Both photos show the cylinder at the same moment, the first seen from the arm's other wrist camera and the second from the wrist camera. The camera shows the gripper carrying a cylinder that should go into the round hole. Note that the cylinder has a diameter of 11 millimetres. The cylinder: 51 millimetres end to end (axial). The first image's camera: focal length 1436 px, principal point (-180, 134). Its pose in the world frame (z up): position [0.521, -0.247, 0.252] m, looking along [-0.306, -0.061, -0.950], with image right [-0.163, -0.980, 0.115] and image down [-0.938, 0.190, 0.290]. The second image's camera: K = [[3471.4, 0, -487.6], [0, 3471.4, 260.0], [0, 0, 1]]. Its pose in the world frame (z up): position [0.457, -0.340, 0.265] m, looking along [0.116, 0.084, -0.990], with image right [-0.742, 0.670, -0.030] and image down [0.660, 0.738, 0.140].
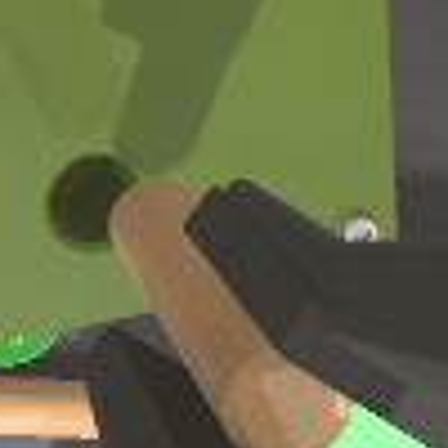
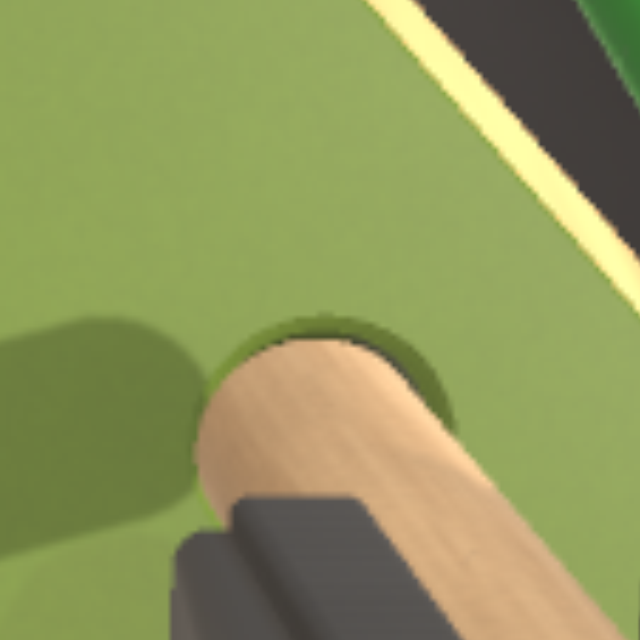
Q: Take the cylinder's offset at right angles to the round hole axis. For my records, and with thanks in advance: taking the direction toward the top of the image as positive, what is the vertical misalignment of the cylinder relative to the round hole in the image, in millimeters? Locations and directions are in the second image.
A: +2.3 mm

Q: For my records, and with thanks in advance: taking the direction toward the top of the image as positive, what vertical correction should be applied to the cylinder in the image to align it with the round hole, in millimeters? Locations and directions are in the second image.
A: -2.3 mm

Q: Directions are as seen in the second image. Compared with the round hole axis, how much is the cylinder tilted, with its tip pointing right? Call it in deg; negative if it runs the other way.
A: -2

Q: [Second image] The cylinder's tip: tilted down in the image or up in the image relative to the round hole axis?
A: up
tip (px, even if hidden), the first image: (154, 219)
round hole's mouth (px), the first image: (97, 201)
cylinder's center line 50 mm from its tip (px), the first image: (287, 405)
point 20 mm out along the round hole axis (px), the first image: (150, 261)
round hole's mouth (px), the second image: (322, 446)
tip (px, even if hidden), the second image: (304, 440)
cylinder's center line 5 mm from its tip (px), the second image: (327, 472)
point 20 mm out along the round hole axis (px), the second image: (409, 530)
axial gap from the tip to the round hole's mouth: 10.4 mm
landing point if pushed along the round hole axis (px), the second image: (264, 402)
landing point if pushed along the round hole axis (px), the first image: (126, 191)

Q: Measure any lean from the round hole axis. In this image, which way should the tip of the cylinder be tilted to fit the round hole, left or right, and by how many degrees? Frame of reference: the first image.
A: Left, 7 degrees

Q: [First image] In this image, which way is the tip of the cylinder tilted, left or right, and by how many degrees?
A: Right, 7 degrees
